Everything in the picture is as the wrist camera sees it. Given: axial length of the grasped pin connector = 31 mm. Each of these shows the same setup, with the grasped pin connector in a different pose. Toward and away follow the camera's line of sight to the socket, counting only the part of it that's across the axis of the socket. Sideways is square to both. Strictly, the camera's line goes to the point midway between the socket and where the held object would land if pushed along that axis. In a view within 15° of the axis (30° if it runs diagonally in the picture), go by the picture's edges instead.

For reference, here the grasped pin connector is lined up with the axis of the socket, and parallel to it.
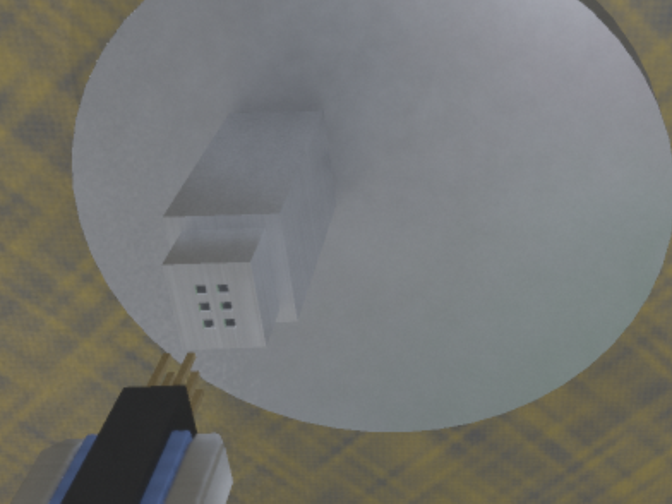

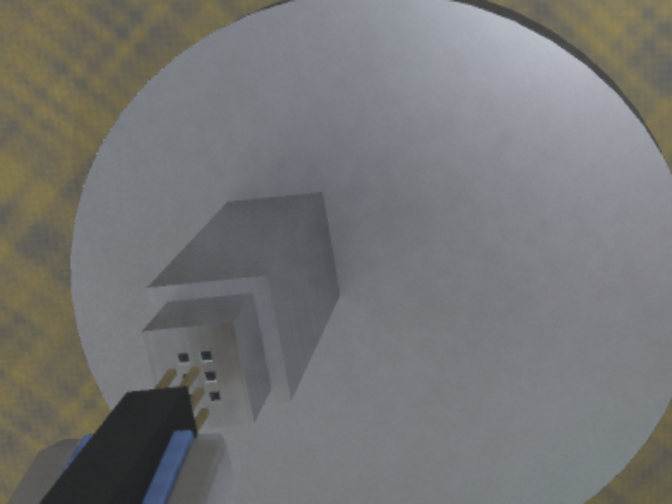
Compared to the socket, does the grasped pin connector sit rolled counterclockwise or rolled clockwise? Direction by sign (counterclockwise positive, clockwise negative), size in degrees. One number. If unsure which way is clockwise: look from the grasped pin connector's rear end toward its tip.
0.0
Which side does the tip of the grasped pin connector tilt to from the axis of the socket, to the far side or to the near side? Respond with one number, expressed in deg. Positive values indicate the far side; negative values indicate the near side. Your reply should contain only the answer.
0.0
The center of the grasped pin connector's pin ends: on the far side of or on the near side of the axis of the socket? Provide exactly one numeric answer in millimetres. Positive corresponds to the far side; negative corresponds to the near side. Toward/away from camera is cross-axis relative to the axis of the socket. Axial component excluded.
0.0
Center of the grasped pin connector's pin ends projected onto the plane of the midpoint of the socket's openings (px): x=198, y=377
